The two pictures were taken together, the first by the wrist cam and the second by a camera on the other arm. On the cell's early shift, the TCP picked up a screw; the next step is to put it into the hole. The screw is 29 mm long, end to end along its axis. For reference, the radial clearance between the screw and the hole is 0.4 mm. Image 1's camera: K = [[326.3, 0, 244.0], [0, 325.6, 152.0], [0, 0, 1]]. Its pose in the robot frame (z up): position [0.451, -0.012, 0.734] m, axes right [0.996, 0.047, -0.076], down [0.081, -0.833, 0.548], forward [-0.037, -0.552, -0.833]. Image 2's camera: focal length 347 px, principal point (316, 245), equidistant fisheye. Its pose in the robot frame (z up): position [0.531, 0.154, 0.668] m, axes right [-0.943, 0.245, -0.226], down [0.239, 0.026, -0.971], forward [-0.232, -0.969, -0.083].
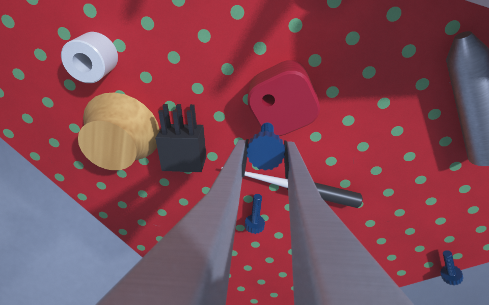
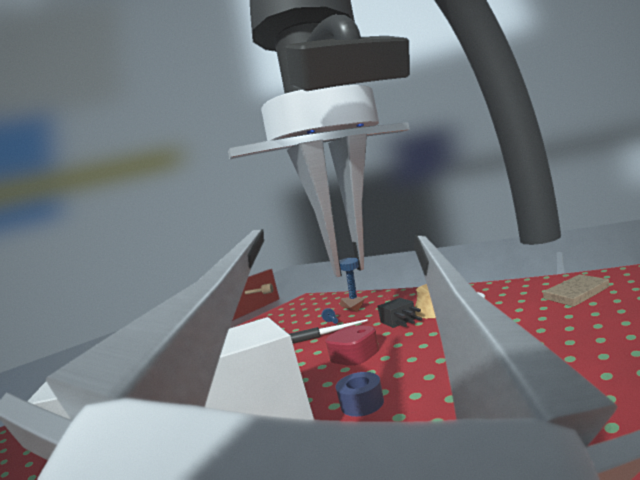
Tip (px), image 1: (267, 128)
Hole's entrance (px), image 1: (268, 100)
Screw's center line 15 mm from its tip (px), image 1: (266, 140)
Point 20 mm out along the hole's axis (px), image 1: (267, 118)
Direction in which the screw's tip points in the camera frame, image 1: [0.09, -0.39, 0.91]
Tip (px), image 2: (353, 297)
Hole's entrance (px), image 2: (361, 331)
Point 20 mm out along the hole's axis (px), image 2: (356, 306)
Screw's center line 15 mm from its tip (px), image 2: (350, 278)
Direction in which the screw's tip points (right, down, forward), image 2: [0.16, 0.96, 0.24]
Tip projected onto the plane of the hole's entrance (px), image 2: (360, 330)
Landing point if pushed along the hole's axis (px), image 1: (268, 103)
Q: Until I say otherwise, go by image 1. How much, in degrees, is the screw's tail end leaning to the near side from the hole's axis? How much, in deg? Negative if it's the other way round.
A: 9.9
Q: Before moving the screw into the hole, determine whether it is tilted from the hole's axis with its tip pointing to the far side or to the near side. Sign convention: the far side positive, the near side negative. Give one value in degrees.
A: 9.9
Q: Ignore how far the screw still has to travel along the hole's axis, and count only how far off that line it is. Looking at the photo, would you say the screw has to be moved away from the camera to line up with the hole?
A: No
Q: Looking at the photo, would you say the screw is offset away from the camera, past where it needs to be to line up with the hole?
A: Yes
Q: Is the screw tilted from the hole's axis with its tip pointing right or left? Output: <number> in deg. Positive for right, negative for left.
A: 0.6
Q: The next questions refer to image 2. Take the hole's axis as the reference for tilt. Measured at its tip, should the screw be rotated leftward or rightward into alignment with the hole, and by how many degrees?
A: Rightward, 4.1°
